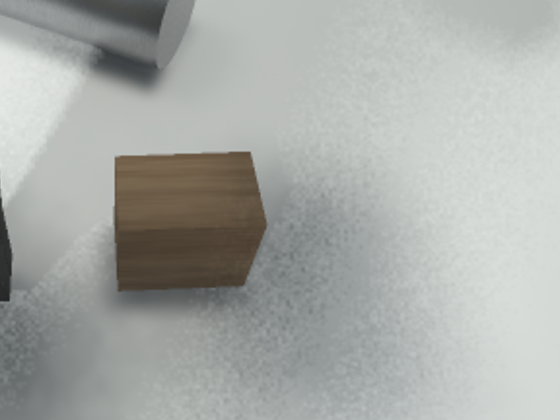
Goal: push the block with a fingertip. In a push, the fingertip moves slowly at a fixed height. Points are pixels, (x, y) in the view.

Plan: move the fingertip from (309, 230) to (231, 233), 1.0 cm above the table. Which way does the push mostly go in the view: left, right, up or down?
left

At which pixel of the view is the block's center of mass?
(181, 223)

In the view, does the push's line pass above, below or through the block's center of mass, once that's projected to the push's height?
Through it

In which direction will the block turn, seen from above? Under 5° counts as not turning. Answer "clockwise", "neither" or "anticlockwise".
neither
